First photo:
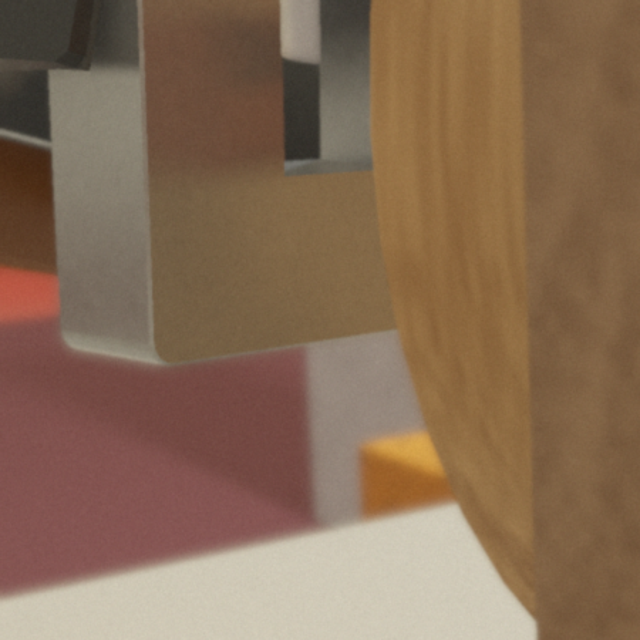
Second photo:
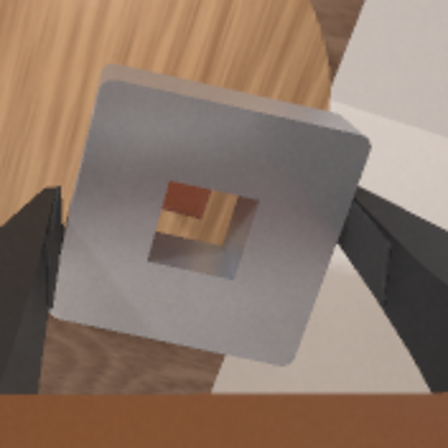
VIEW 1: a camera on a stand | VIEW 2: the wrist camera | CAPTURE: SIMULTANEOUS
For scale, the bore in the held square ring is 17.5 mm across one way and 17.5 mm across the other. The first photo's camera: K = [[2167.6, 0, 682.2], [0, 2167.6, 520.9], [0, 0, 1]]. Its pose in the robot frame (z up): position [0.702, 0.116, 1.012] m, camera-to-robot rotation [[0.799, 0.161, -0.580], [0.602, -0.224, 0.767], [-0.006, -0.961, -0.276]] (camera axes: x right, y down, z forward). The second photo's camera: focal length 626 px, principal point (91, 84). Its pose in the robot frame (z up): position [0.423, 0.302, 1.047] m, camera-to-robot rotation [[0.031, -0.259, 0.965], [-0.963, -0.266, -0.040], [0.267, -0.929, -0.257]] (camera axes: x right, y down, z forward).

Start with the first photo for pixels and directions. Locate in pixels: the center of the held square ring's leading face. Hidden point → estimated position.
(349, 82)
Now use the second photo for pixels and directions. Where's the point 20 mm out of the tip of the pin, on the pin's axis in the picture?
(189, 225)
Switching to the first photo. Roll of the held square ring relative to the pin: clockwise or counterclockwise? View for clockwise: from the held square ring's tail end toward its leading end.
counterclockwise
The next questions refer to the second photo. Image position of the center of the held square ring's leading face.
(193, 201)
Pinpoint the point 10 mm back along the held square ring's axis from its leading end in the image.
(200, 223)
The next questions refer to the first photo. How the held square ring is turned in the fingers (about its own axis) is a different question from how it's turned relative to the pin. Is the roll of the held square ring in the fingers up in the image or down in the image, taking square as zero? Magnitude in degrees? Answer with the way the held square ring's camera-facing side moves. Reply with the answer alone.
down, 15 degrees
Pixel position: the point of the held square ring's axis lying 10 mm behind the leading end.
(278, 77)
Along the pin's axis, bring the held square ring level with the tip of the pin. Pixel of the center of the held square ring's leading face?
(430, 87)
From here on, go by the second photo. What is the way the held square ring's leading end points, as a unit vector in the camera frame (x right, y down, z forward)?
[0.03, -0.26, 0.97]
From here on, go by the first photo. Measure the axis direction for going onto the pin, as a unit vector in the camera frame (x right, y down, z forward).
[0.80, 0.16, -0.58]
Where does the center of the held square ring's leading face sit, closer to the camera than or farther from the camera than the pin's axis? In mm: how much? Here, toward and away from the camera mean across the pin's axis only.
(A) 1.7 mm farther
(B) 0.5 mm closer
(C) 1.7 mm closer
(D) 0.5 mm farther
C
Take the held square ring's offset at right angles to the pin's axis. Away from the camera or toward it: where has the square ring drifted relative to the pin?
Toward it
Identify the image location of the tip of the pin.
(441, 99)
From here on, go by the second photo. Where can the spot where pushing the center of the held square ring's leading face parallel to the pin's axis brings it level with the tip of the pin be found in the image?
(187, 180)
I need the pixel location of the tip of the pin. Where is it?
(179, 183)
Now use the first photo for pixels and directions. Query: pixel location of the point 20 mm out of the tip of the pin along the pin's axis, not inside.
(296, 90)
